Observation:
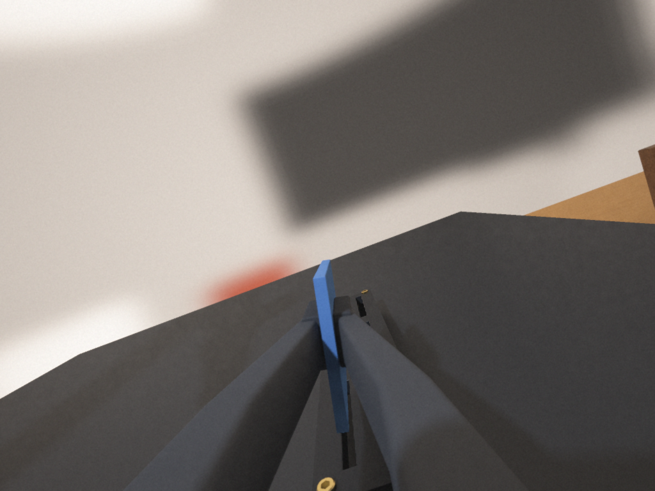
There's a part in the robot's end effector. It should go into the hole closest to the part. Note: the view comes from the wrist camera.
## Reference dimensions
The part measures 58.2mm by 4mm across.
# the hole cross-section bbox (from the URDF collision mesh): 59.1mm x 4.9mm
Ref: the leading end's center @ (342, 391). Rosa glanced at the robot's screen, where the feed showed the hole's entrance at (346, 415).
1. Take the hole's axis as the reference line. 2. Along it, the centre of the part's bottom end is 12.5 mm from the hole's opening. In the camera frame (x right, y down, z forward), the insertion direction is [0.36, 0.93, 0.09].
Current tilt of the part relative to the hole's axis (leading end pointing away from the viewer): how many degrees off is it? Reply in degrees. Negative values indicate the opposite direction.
-1

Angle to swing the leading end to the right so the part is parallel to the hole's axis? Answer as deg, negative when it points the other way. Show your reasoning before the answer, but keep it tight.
Leading end at (342, 391)
50 mm back along its center line: (324, 271)
If it were straight, that would be at (297, 279)
The difference has a component of 27.6 px to the right
At about 2.5 px/mm, that's 27.6 / 2.5 = 11.0 mm
Its rear end leans asin(11.0 / 50) = 13° that way, so its leading end points to the left
Final answer: 13

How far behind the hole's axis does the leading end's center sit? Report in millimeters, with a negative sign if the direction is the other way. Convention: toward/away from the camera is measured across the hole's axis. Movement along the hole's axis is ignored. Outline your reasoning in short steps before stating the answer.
Leading end at (342, 391), hole at (346, 415)
Gap along the axis ≈ 12.5 mm
Pushed straight in, it lands at (353, 418)
Its miss has a component of 4.8 px toward the viewer
Scale that way ≈ 1.36 px/mm
Offset = 4.8 / 1.36 = 3.5 mm
Final answer: -3.5

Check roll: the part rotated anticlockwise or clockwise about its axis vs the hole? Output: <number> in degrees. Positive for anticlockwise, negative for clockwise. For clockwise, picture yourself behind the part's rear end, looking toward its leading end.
0

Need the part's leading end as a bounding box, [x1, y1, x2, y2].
[336, 362, 349, 433]

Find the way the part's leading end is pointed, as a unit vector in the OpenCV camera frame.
[0.15, 0.99, 0.05]

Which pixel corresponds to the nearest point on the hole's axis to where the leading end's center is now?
(335, 389)

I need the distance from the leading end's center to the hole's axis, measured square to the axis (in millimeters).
4.2 mm
